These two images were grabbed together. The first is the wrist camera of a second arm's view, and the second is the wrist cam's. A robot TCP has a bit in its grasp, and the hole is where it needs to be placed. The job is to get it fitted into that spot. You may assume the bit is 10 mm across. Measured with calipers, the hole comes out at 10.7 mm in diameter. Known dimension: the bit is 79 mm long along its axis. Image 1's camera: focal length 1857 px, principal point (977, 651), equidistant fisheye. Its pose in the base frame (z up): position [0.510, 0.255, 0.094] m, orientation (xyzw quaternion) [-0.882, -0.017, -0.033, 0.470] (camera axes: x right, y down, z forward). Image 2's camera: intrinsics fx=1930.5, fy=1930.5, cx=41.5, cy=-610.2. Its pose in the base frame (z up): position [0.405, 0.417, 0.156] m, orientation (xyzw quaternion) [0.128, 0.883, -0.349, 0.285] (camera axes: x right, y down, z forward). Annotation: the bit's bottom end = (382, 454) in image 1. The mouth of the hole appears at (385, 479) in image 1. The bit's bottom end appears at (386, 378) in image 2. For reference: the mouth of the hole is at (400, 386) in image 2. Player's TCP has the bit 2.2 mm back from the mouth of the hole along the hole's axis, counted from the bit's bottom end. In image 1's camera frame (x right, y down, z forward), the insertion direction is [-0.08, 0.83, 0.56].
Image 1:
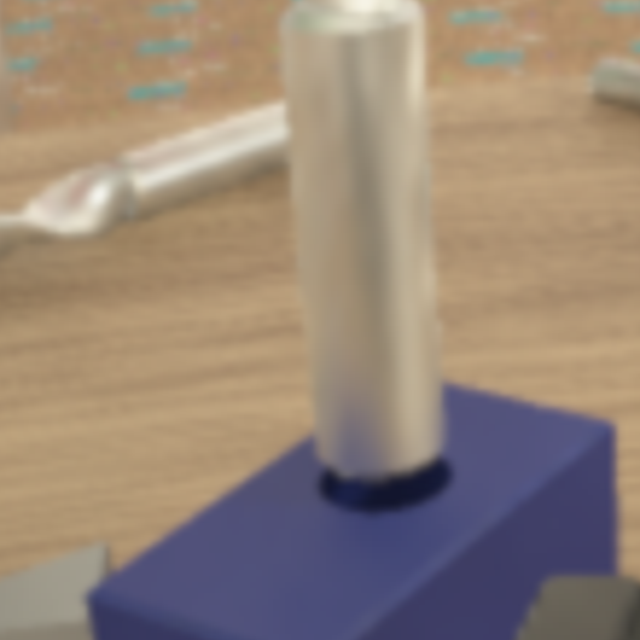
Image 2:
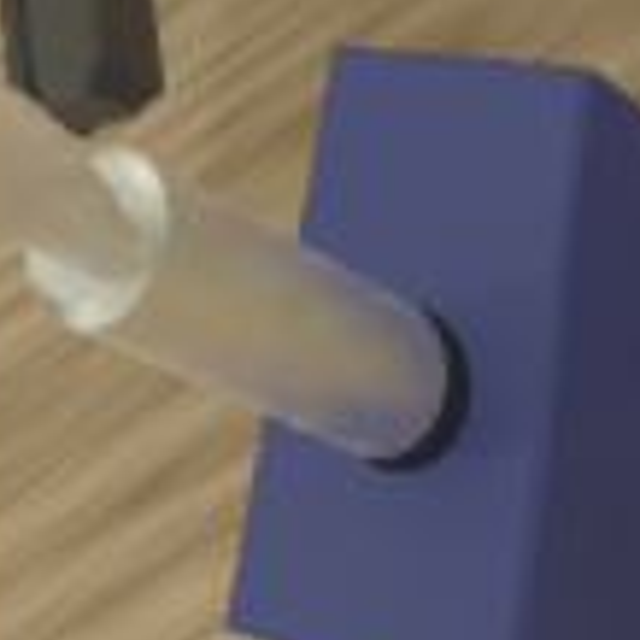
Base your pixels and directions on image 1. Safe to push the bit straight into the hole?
Yes. It's lined up and straight, so push it straight in.

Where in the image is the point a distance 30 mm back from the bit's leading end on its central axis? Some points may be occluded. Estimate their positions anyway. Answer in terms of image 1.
(354, 74)

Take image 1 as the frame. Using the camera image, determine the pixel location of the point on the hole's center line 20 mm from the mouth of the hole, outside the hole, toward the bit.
(365, 236)

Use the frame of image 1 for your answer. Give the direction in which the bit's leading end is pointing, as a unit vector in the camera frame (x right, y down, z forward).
[-0.08, 0.83, 0.56]

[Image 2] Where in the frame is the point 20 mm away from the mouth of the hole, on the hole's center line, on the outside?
(246, 310)

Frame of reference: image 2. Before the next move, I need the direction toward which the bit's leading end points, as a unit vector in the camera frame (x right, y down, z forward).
[0.59, 0.54, 0.59]

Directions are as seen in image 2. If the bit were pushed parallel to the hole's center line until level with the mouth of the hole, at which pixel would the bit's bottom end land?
(401, 386)

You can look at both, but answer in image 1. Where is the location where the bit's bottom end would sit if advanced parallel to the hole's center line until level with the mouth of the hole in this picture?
(384, 479)

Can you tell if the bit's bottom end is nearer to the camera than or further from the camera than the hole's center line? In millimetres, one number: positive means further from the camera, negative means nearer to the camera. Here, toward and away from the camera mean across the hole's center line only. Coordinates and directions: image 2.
0.0
